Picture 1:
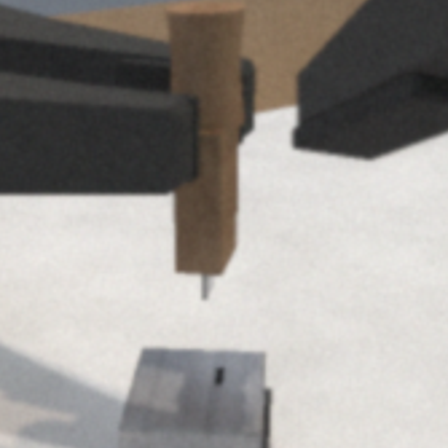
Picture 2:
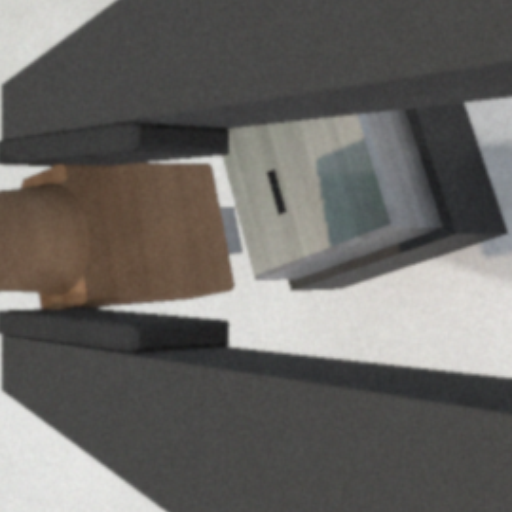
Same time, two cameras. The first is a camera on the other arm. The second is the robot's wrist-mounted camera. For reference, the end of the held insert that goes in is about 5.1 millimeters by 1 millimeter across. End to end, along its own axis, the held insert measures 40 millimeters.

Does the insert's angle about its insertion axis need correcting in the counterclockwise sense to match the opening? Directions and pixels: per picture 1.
Yes.
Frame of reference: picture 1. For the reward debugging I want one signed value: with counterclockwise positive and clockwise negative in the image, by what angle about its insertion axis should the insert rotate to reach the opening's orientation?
7°
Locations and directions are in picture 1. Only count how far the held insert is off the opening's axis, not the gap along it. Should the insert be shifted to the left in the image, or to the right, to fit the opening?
It should be shifted to the right.
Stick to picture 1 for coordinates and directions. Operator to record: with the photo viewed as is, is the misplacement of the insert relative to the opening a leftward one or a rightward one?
Leftward
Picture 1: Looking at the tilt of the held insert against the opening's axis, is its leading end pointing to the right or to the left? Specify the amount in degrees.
right, 1°
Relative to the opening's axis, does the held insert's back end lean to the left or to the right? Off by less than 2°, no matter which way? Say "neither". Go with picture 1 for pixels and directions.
neither
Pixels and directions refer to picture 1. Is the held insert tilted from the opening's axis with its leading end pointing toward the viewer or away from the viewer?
toward
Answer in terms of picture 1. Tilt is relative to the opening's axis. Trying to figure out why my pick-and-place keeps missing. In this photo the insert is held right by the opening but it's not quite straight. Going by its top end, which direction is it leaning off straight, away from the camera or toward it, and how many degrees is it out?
Away from the camera, 2°
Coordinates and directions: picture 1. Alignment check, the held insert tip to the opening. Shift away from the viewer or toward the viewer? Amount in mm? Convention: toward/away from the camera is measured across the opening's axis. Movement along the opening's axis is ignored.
toward, 6 mm
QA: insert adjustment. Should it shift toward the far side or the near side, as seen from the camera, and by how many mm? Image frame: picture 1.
Near side, 6 mm
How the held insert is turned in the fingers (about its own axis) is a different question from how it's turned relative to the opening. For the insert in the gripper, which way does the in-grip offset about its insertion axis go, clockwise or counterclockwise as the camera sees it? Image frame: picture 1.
counterclockwise
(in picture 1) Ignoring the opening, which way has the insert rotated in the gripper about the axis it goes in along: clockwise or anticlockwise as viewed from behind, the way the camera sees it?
anticlockwise
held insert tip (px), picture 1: (207, 293)
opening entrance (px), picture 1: (219, 375)
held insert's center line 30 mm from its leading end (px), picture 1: (206, 86)
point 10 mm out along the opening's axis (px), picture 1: (220, 315)
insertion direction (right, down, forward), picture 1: [0.02, 0.85, 0.52]
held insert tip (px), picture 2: (235, 230)
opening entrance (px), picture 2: (276, 191)
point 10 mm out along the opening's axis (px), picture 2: (213, 190)
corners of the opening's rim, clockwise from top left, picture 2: (266, 172), (274, 168), (287, 212), (278, 215)
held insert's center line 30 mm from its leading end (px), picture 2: (13, 240)
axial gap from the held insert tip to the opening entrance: 11 mm
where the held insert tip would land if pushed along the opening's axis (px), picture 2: (305, 230)
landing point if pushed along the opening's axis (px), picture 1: (207, 358)
